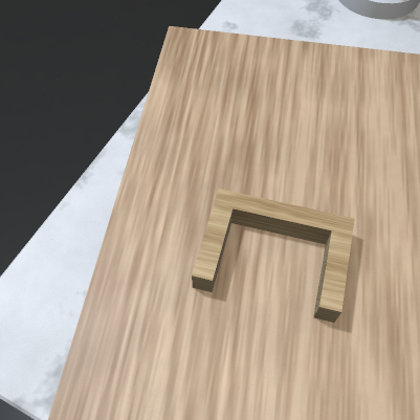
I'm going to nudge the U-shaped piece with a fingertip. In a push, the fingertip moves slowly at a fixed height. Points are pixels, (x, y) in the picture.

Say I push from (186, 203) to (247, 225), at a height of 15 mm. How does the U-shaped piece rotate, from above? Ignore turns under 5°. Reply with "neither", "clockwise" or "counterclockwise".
neither
